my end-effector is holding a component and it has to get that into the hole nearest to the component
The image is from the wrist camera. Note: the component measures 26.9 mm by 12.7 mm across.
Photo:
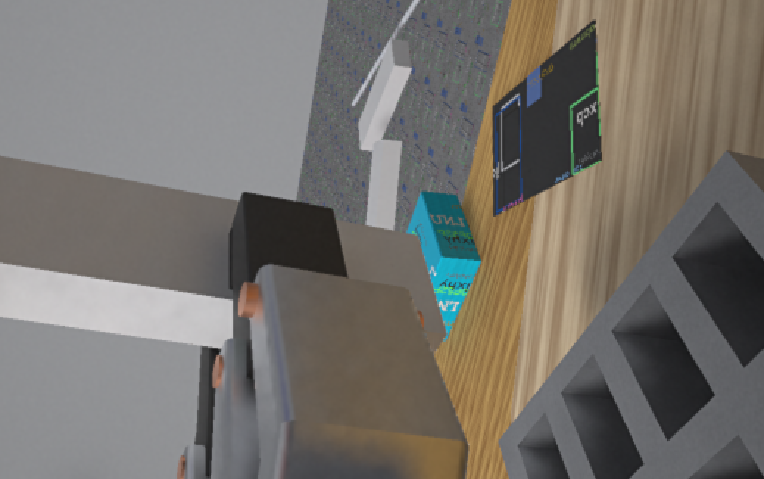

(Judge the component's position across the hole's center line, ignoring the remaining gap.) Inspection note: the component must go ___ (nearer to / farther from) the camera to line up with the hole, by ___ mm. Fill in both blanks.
Farther from, 2 mm
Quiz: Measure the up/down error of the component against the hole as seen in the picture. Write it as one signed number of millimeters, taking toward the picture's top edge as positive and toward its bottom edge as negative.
+4 mm
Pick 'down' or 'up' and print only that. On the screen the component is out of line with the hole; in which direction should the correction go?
down
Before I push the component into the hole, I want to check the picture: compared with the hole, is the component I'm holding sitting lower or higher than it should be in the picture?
higher
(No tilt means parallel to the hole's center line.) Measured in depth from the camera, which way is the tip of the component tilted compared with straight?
Away from the camera
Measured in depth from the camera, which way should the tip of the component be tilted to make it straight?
Toward the camera
